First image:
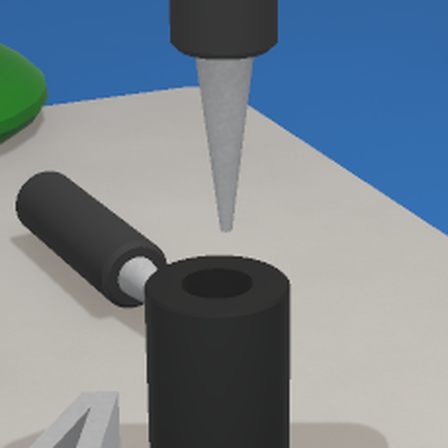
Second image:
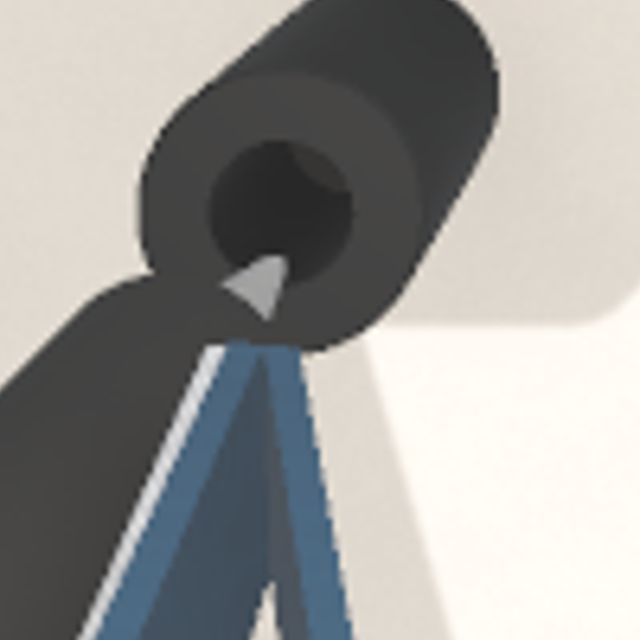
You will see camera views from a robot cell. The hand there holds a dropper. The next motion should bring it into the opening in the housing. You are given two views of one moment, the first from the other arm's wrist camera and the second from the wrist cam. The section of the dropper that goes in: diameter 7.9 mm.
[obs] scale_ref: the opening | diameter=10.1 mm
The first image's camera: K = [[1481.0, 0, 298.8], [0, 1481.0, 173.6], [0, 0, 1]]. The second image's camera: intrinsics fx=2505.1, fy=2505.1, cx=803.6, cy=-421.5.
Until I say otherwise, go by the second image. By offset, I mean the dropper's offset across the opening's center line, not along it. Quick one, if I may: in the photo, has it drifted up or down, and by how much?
Down, 1.3 mm

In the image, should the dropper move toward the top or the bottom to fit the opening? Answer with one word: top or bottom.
top

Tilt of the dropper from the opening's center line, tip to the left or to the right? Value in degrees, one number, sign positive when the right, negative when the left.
0

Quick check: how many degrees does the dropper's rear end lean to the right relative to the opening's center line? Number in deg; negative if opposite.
0

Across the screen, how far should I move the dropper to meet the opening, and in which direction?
1.4 mm to the left

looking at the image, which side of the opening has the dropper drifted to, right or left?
right

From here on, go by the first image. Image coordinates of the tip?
(226, 230)

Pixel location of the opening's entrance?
(217, 283)

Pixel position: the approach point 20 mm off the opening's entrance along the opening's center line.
(215, 147)

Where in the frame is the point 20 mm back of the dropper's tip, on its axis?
(224, 89)

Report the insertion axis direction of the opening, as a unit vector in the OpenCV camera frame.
[-0.01, 0.94, 0.35]

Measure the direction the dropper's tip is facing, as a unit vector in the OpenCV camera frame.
[-0.01, 0.94, 0.34]

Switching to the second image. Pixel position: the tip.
(273, 266)

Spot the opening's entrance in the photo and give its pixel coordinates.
(280, 212)

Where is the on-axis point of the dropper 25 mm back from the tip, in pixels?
(175, 389)

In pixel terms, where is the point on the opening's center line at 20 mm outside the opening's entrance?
(210, 297)

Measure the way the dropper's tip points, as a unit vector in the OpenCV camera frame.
[0.01, 0.00, 1.00]

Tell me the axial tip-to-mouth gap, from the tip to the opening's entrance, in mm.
8.5

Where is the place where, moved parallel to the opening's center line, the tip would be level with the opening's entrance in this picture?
(300, 231)

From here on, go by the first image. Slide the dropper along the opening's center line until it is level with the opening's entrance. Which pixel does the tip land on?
(227, 287)
